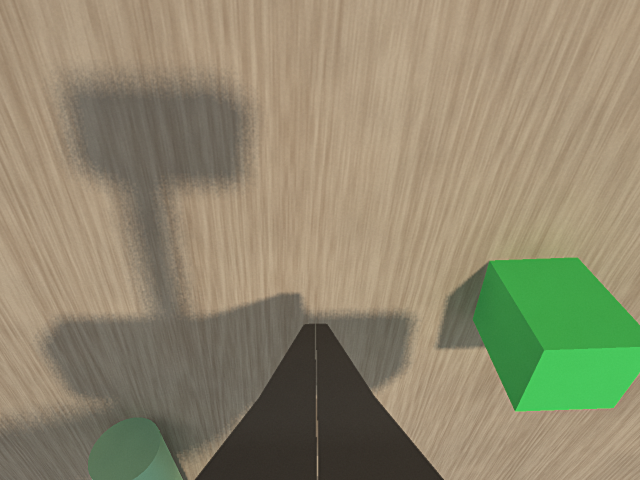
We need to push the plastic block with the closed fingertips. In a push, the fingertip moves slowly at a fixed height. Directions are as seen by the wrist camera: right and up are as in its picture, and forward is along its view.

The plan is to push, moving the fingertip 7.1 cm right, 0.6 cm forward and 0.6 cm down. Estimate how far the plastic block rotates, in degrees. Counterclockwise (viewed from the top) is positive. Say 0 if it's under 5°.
0

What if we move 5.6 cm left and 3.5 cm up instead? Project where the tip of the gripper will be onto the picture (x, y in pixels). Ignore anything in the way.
(145, 222)

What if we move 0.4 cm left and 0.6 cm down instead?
(302, 346)

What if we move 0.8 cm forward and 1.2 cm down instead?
(315, 357)
